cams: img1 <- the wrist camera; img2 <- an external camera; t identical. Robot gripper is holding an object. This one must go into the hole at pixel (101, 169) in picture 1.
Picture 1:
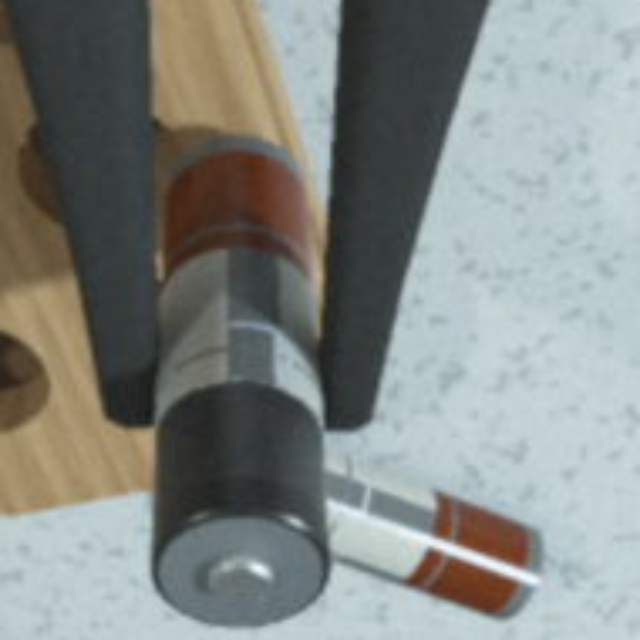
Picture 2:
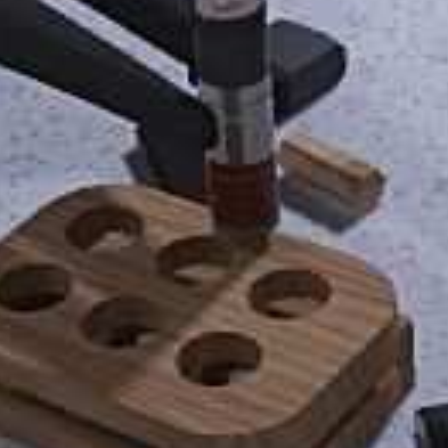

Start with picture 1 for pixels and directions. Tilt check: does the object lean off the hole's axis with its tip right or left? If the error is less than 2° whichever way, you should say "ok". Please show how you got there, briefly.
Tip at (236, 192)
50 mm back along its center line: (240, 574)
If it were straight, that would be at (228, 573)
The difference has a component of 11.8 px right
At about 12.74 px/mm, that's 11.8 / 12.74 = 0.9 mm
Its tail end leans asin(0.9 / 50) = 1° that way, so its tip points left
Final answer: ok
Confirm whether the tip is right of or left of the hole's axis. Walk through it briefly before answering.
Tip at (236, 192), hole at (101, 169)
Gap along the axis ≈ 3.2 mm
Pushed straight in, it lands at (237, 173)
Its miss has a component of 135.2 px right
Scale that way ≈ 9.96 px/mm
Offset = 135.2 / 9.96 = 13.6 mm
Final answer: Right
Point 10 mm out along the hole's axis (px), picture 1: (94, 230)
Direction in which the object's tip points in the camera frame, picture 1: [-0.01, -0.70, 0.71]
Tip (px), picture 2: (246, 220)
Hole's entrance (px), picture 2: (193, 260)
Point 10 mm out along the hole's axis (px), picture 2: (189, 219)
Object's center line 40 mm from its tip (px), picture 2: (232, 48)
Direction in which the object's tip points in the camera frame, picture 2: [0.08, 0.80, 0.60]
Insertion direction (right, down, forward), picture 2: [0.10, 0.79, 0.61]
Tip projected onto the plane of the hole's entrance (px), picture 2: (247, 233)
